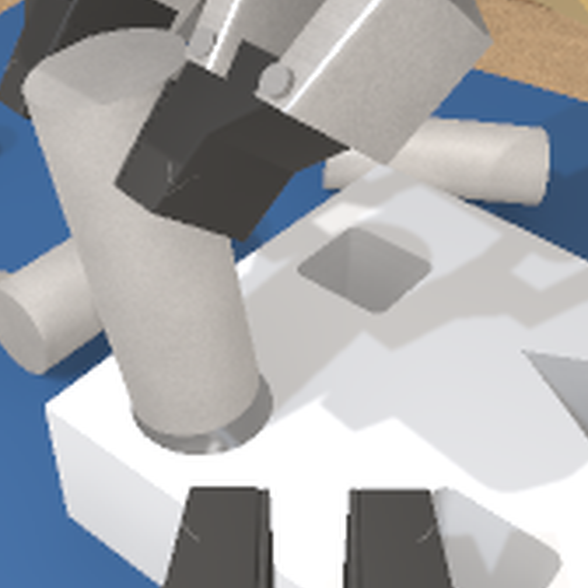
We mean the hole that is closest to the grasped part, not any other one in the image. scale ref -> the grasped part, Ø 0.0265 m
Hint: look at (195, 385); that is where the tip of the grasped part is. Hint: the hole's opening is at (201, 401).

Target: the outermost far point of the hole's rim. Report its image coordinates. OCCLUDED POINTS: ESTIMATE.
(199, 352)

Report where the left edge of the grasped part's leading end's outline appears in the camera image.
(131, 396)

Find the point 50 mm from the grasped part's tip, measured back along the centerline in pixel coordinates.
(136, 182)

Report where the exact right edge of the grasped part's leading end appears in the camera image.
(259, 375)

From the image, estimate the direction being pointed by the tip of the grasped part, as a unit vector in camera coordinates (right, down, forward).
[0.14, 0.65, 0.74]

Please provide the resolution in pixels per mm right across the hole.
4.8

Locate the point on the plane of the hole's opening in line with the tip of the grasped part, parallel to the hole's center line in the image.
(195, 404)

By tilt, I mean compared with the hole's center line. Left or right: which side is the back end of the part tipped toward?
Left

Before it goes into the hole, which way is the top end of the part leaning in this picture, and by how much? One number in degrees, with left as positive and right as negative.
10°

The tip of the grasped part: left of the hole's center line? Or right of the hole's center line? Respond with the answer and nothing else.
left

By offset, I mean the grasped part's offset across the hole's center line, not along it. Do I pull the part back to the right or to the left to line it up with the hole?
right

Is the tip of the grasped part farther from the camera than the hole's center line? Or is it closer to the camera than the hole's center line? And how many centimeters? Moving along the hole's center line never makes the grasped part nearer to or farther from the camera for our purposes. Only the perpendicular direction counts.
closer, 0.08 cm
